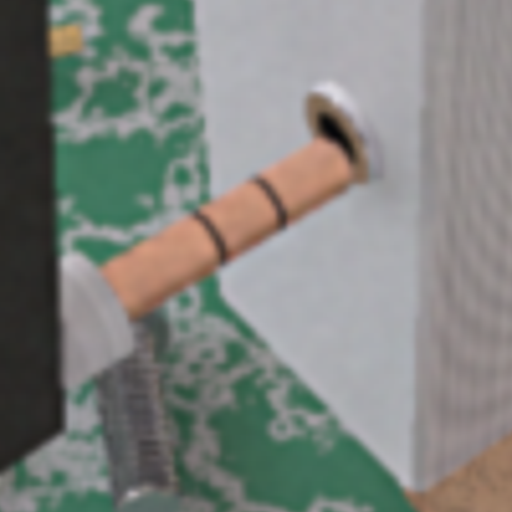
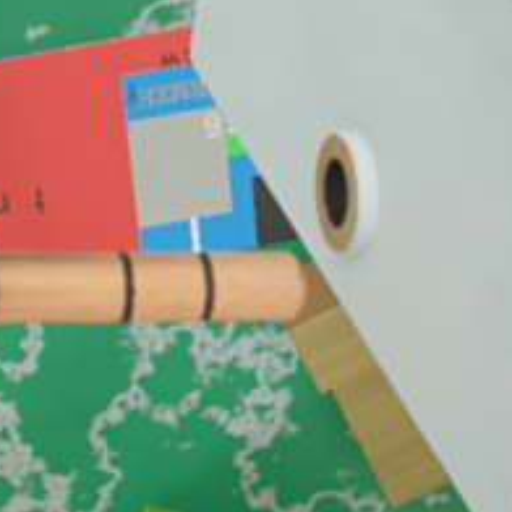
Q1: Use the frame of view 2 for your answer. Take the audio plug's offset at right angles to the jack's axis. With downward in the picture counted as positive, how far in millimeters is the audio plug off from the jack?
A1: +8.7 mm

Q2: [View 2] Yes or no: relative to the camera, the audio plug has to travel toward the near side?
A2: No

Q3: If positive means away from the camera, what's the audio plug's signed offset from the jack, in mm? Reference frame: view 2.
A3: -1.7 mm

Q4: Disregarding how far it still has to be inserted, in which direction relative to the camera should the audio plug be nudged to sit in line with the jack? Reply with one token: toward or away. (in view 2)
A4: away
